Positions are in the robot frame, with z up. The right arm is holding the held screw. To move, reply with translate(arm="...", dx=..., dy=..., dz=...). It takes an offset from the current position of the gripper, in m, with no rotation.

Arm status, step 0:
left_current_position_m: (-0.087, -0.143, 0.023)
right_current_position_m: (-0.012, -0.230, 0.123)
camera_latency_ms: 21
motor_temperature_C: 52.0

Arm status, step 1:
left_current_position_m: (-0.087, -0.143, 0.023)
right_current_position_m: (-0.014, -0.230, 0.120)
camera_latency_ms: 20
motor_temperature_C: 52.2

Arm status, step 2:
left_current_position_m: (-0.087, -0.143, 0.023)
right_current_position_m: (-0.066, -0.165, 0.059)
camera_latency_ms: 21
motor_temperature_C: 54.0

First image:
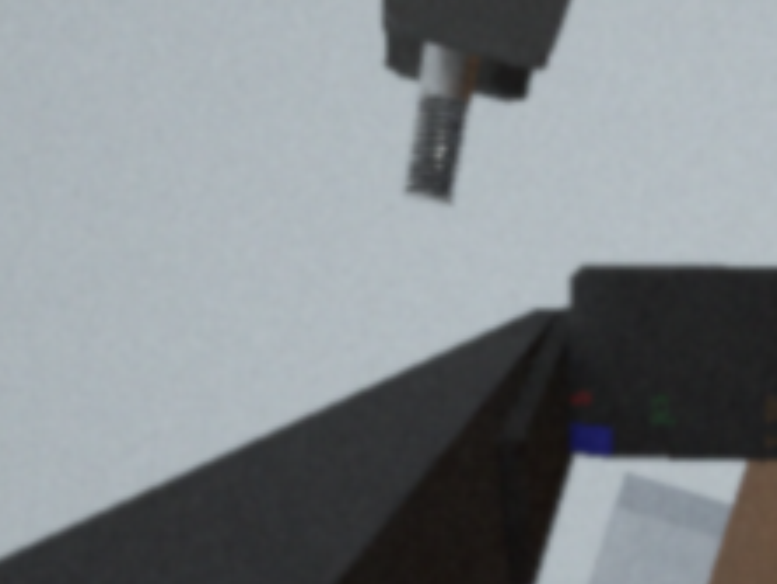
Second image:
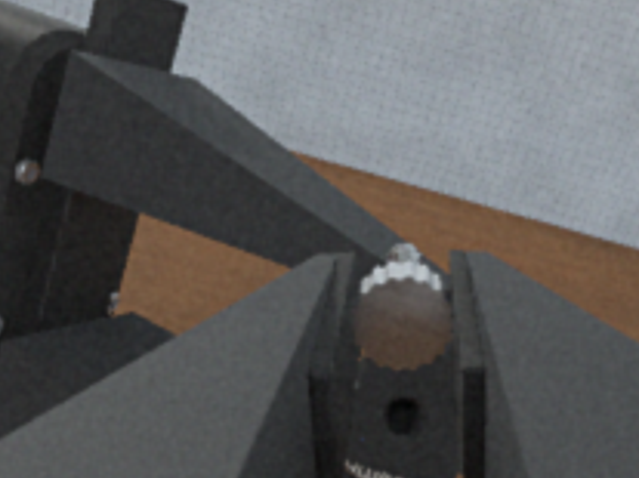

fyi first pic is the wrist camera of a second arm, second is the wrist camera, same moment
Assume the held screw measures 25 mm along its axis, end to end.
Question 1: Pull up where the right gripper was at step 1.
(-0.014, -0.230, 0.120)

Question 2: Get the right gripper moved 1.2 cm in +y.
translate(arm="right", dx=0.000, dy=0.012, dz=0.000)
